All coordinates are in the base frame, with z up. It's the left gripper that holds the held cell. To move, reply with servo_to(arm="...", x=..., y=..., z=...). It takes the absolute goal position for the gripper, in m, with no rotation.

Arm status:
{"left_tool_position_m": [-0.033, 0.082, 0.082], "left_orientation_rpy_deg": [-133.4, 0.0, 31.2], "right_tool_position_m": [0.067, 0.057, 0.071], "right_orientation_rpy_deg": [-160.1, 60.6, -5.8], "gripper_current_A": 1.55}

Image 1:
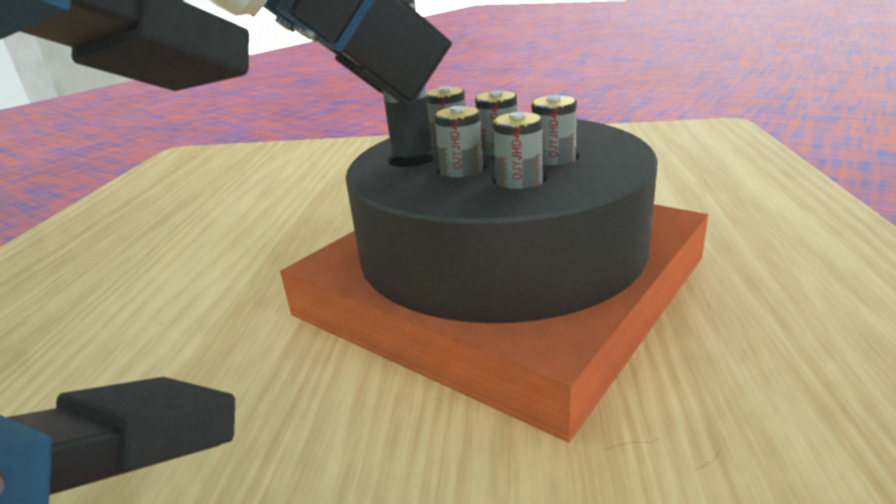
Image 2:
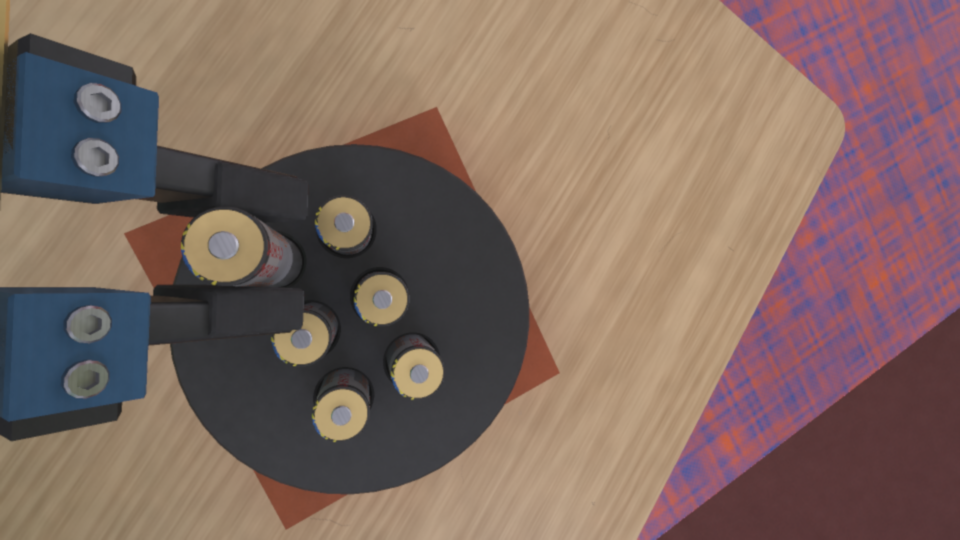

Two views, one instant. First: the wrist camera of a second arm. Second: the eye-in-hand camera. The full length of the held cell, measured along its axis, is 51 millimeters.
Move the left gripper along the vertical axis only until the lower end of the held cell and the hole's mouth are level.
servo_to(arm="left", x=-0.033, y=0.082, z=0.080)
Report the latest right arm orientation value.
[-160.1, 60.6, -5.8]
